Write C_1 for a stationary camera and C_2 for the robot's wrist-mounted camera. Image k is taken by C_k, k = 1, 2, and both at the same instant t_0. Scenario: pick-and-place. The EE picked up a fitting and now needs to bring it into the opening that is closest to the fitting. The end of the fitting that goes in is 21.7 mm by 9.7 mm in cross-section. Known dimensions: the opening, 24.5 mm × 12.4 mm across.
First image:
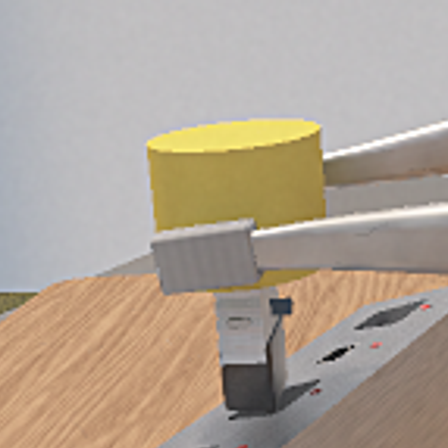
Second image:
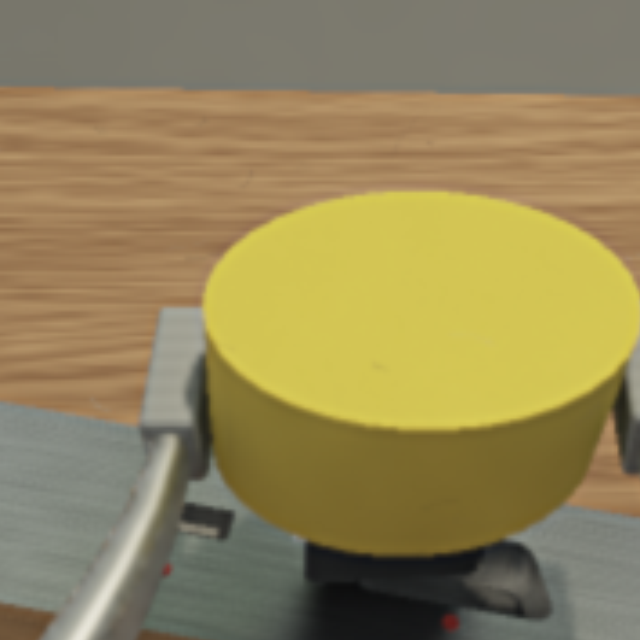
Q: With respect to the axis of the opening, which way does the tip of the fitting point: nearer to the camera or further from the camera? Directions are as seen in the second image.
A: further
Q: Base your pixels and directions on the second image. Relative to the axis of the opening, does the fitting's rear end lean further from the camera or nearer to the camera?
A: nearer
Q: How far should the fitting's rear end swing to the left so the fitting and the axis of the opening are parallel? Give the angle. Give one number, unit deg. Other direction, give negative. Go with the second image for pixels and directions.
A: -0.1
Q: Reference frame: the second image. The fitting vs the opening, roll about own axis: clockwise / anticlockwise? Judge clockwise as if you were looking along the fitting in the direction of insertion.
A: anticlockwise
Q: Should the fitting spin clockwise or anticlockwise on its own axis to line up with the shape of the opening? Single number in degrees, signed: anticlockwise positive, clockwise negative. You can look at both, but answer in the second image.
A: -15.1
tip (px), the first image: (256, 397)
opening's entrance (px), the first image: (272, 401)
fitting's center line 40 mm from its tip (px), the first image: (237, 172)
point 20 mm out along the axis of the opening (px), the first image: (243, 297)
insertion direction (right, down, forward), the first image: [0.27, 0.91, 0.31]
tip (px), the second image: (388, 545)
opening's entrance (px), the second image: (457, 567)
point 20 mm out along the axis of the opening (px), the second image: (484, 453)
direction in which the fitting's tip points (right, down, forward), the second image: [-0.08, 0.60, 0.79]
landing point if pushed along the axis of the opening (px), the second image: (386, 562)
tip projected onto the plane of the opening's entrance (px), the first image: (260, 413)
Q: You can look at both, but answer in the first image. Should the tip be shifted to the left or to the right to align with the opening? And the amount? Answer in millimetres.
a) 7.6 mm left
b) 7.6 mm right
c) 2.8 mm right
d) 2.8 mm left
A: c
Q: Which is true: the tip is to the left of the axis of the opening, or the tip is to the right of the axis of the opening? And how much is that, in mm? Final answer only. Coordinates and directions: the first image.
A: left, 2.8 mm
